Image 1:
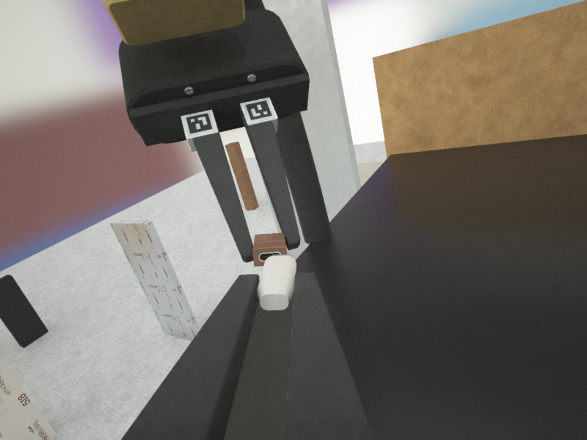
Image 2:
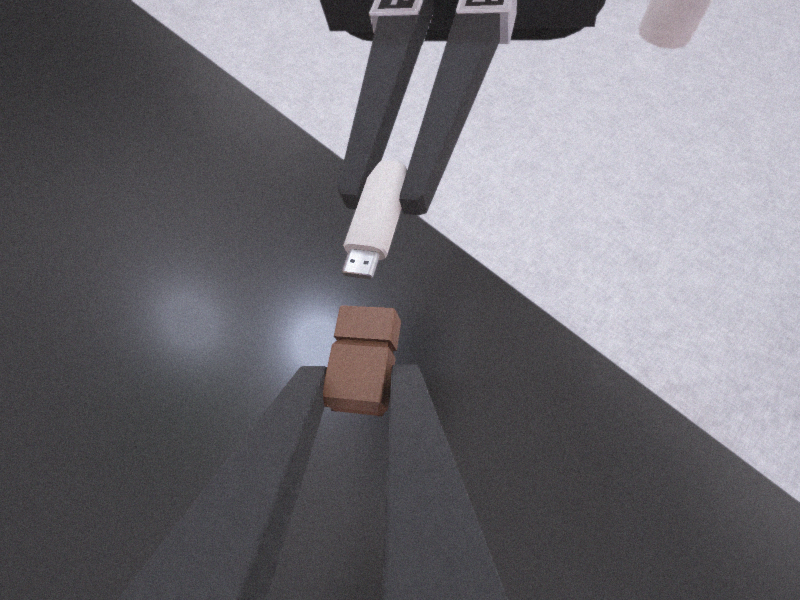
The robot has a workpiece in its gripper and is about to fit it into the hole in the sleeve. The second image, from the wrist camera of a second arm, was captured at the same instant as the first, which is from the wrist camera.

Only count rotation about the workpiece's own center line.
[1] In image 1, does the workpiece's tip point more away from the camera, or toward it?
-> Away

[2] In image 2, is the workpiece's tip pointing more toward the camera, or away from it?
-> Toward

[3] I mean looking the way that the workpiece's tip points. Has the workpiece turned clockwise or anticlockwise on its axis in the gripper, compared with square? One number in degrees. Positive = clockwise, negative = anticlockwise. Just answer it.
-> 0
